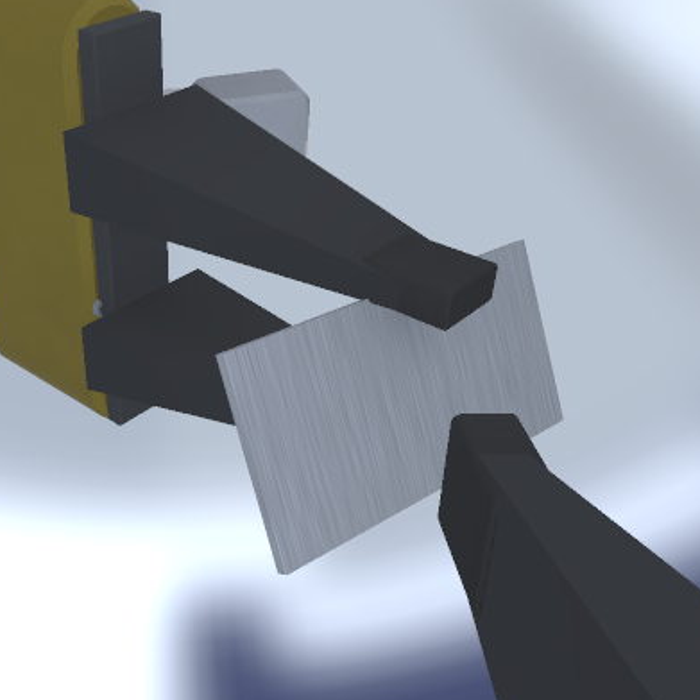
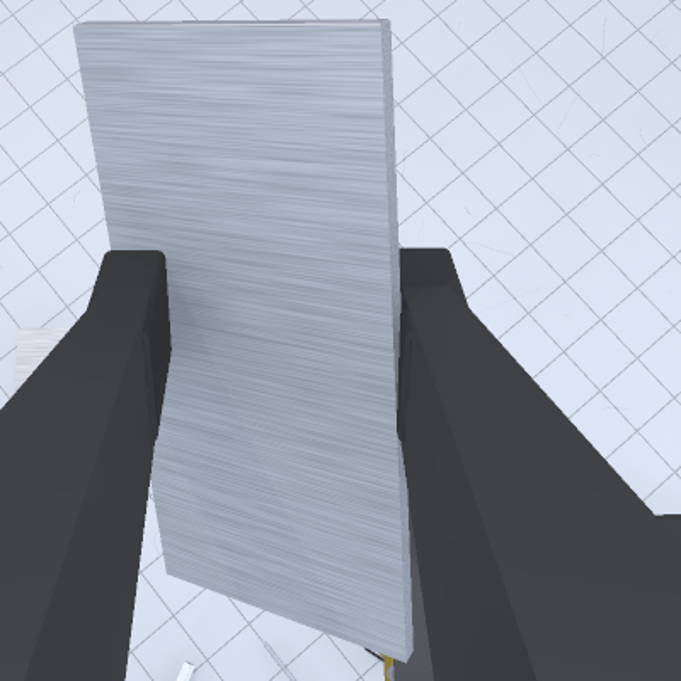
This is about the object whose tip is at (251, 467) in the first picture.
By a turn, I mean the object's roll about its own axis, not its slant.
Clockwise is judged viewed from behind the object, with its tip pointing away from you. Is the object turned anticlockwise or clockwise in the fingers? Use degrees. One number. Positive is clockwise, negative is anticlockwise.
30

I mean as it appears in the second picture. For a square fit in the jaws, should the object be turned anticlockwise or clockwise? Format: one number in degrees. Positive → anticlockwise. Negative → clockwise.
30

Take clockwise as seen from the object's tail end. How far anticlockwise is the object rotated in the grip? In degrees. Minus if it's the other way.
-30
